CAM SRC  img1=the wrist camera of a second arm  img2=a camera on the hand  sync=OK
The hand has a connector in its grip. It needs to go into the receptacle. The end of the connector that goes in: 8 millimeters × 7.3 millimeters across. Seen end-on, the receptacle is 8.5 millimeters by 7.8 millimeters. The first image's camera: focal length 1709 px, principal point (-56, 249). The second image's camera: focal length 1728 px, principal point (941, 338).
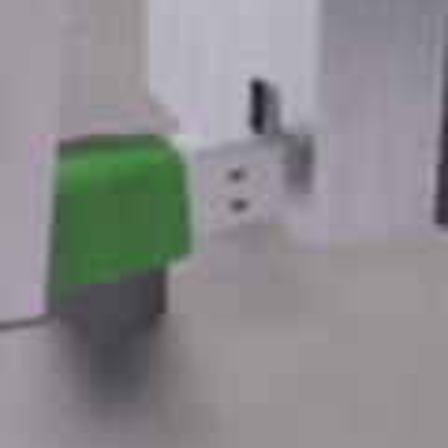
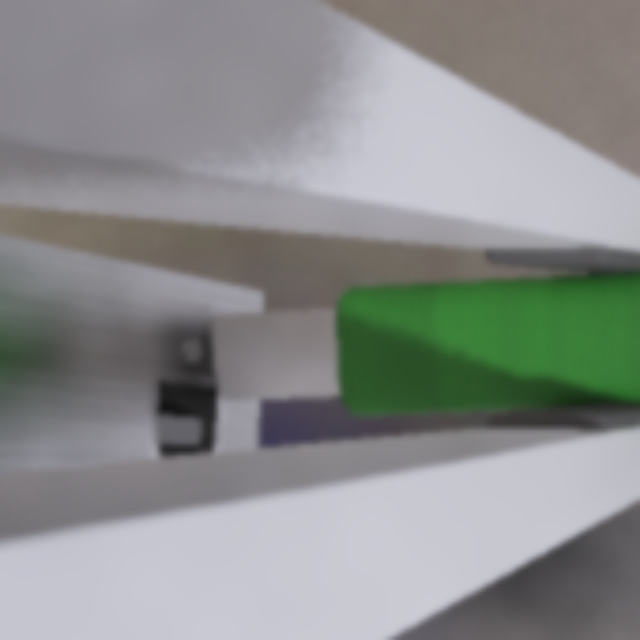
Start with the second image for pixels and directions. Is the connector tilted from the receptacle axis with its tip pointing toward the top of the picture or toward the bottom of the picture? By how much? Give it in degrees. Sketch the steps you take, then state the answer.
Tip at (235, 357)
30 mm back along its center line: (574, 341)
If it were straight, that would be at (566, 353)
The difference has a component of 12.5 px toward the top of the picture
At about 11.94 px/mm, that's 12.5 / 11.94 = 1.0 mm
Its back end leans asin(1.0 / 30) = 2° that way, so its tip points toward the bottom of the picture
=> 2 degrees down
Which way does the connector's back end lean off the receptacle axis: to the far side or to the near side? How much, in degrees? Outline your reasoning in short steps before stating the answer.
Tip at (235, 357)
30 mm back along its center line: (574, 341)
If it were straight, that would be at (566, 353)
The difference has a component of 8.5 px to the far side
At about 4.53 px/mm, that's 8.5 / 4.53 = 1.9 mm
Its back end leans asin(1.9 / 30) = 4° that way, so its tip points to the near side
=> 4 degrees to the far side
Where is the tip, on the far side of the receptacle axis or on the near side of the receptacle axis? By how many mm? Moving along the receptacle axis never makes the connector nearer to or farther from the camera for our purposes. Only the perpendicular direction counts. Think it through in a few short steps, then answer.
The second image: tip at (235, 357), receptacle at (186, 430)
The first image: tip at (271, 169), receptacle at (263, 115)
Let g be the gap along the axis, d the offset away from the second image's camera, and s the offset downward in the second image
s ≈ -6.1 mm
In the second image it looks 3.8 mm out along the axis: 0.84 g + 0.55 d + 0.01 s = 3.8
In the first image it looks 6.1 mm across the axis (down is positive): 0.94 d - 0.35 s = 6.1
Solving: g = 1.8 mm, d = 4.2 mm
=> 4.2 mm to the far side
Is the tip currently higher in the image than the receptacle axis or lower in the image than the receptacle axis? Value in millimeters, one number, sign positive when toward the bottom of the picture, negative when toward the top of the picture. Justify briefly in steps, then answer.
Tip at (235, 357), receptacle at (186, 430)
Gap along the axis ≈ 1.8 mm
Pushed straight in, it lands at (216, 358)
Its miss has a component of 72.0 px toward the top of the picture
Scale that way ≈ 11.77 px/mm
Offset = 72.0 / 11.77 = 6.1 mm
=> -6.1
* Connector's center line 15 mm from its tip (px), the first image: (146, 199)
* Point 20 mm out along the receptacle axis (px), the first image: (97, 141)
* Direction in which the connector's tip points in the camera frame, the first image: [0.95, -0.23, 0.20]
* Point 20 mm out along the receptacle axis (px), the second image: (409, 429)
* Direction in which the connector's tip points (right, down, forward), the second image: [-0.99, 0.05, 0.10]
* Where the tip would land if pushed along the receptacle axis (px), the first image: (286, 166)
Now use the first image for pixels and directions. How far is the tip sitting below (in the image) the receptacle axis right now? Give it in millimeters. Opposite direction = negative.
6.2
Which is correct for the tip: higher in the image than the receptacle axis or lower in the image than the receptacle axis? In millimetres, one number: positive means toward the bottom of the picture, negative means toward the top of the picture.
6.2
